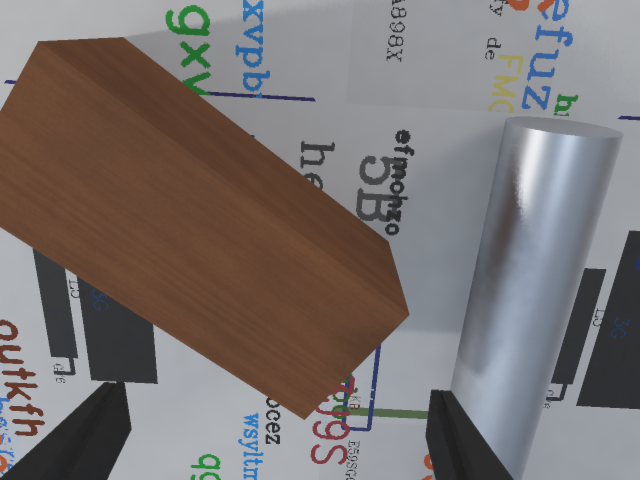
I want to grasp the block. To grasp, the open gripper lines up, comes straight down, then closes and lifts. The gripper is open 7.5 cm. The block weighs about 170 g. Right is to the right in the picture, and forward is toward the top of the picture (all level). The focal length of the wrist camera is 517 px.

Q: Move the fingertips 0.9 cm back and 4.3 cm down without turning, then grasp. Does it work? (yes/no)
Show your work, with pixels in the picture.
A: Open fingertips: (177, 339) and (400, 344)
Their height above the table: 3.1 cm
Way in: clear.
The fingers overlap it by 2.2 cm from their tips.
They meet a corner or a slope.
That's too steep for friction to hold.
Answer: no

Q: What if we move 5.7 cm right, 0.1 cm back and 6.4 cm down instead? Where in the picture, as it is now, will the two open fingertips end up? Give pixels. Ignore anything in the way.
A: (347, 290) and (552, 294)

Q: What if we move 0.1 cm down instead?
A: (129, 403) and (427, 410)
